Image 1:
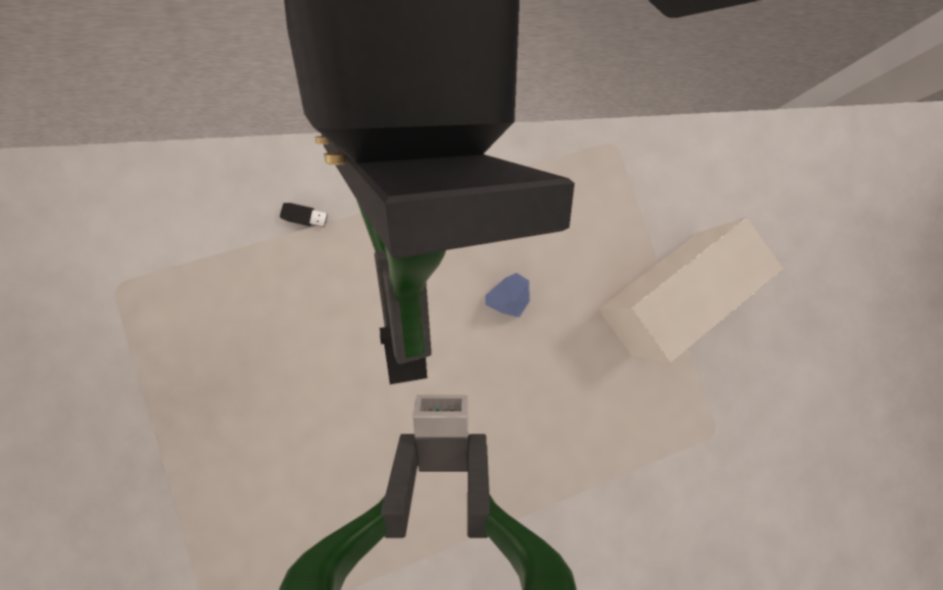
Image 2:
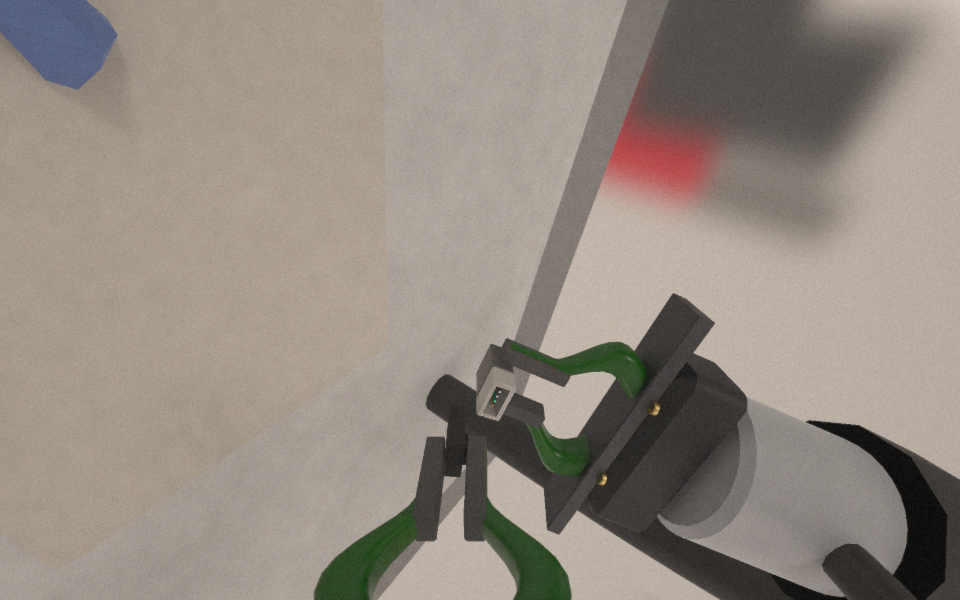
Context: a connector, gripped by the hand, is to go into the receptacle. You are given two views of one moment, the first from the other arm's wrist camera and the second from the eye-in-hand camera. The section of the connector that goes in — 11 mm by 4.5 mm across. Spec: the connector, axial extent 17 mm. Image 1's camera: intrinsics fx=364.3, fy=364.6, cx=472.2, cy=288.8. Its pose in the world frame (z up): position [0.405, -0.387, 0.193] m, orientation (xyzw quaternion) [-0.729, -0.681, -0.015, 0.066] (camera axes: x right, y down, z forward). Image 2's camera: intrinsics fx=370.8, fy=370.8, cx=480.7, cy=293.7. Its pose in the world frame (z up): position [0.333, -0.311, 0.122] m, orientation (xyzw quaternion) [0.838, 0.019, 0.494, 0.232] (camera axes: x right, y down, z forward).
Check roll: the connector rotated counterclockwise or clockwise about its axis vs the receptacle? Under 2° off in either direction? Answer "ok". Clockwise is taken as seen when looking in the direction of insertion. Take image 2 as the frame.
Counterclockwise
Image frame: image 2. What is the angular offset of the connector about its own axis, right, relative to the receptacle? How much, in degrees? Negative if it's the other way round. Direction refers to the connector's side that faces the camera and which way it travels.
-14
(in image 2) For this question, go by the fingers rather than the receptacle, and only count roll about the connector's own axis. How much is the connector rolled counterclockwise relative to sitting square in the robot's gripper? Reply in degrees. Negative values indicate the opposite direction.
-9
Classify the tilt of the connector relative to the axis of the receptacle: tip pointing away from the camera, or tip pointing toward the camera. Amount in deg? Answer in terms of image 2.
0°
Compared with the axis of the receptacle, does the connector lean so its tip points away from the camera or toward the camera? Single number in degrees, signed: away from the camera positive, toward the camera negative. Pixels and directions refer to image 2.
0
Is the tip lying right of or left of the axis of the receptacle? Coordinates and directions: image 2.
Left
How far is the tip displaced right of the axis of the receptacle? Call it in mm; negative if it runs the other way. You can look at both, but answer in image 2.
-13
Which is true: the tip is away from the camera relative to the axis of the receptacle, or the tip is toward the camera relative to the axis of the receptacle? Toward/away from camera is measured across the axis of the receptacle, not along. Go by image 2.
Away
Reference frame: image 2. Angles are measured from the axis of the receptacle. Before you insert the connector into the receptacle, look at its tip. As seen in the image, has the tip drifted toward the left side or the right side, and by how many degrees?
The left side, 2 degrees
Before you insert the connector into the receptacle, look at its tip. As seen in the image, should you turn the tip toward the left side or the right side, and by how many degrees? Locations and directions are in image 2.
The right side, 2 degrees
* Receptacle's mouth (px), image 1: [441, 404]
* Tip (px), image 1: [408, 377]
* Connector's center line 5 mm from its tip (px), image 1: [406, 364]
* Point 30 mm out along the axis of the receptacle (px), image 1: [435, 311]
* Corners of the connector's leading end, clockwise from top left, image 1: [388, 374], [425, 368], [427, 379], [389, 385]
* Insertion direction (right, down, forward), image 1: [0.00, 0.88, 0.48]
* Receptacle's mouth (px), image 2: [496, 401]
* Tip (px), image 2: [455, 418]
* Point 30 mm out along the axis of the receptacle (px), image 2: [503, 480]
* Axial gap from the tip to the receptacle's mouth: 1 mm
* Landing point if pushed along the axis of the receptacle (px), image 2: [455, 416]
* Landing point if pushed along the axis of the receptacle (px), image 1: [408, 379]
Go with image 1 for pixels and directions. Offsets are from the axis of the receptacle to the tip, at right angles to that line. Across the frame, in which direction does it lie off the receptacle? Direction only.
left
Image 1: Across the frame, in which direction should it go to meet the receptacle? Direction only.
right
